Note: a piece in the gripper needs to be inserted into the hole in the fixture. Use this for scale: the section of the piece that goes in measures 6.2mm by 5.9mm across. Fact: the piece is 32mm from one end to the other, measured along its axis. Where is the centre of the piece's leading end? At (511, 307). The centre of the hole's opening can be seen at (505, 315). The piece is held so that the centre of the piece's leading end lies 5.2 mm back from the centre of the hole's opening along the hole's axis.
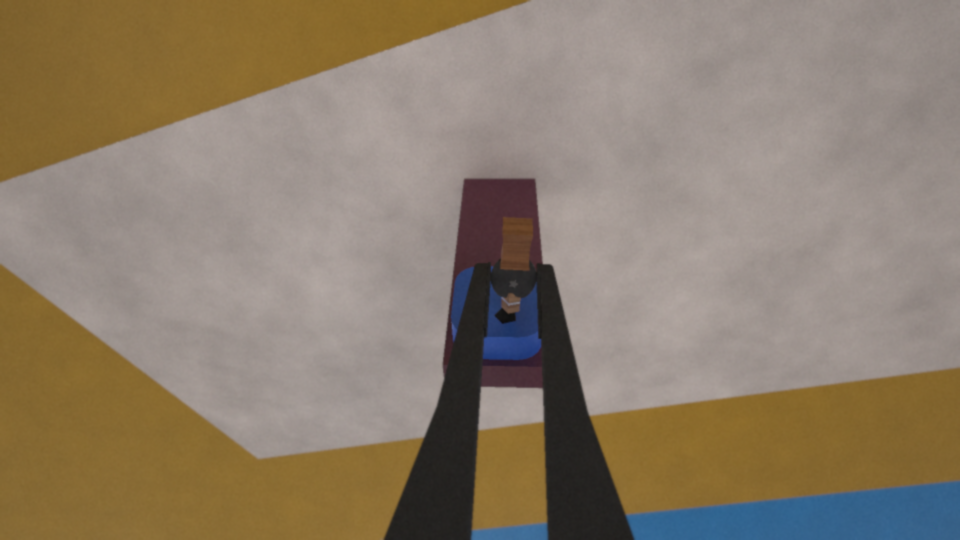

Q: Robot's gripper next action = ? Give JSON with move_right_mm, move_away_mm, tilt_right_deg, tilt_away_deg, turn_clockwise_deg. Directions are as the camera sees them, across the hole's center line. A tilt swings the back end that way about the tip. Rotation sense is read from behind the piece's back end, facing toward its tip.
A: {"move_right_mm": -1.6, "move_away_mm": 1.0, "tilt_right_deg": -2, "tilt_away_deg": -3, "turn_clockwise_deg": -1}
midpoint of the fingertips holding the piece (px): (513, 267)
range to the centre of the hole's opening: 16.2 cm
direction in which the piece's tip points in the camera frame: [-0.02, 0.77, 0.64]
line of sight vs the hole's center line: 42.0°
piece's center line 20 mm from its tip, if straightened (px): (512, 261)
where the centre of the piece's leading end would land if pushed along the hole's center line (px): (510, 317)
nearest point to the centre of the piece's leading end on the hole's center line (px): (506, 304)
